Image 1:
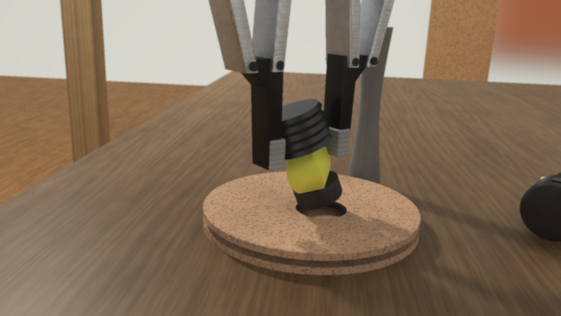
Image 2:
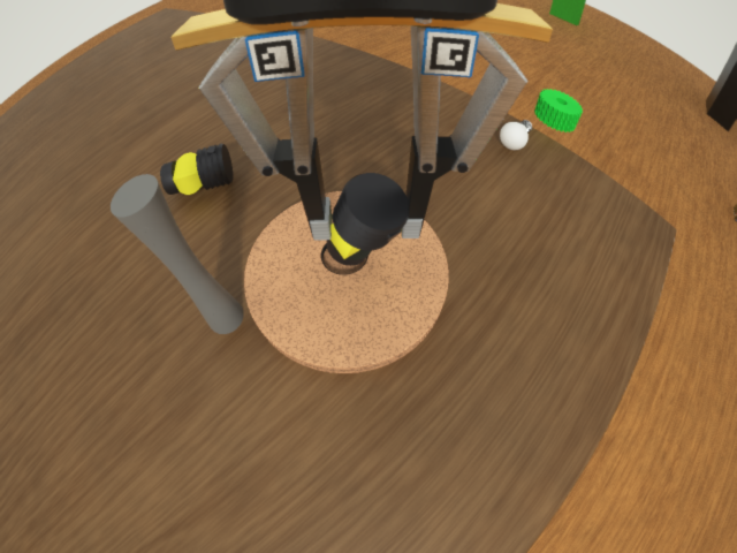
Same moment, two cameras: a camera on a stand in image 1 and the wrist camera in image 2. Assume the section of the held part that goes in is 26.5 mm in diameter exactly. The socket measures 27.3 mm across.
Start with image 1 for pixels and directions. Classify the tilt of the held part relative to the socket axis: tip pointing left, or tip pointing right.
right
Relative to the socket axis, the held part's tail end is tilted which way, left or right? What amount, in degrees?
left, 21 degrees
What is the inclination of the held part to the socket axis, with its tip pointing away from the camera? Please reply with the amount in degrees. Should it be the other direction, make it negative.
+6
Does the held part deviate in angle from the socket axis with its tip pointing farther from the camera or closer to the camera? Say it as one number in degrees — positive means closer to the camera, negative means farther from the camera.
-6
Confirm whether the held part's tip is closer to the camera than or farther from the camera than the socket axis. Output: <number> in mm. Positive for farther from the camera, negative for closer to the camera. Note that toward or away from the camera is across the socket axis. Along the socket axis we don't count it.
-2.3
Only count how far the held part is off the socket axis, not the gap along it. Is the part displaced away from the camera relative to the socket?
No
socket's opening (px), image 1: (321, 208)
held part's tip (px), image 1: (320, 198)
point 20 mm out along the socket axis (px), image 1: (323, 175)
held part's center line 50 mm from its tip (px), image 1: (292, 117)
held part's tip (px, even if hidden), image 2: (347, 245)
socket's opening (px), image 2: (344, 254)
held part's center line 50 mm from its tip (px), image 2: (375, 204)
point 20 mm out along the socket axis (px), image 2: (342, 234)
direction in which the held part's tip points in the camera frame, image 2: [-0.29, 0.31, 0.90]
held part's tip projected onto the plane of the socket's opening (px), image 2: (348, 252)
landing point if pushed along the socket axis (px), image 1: (319, 209)
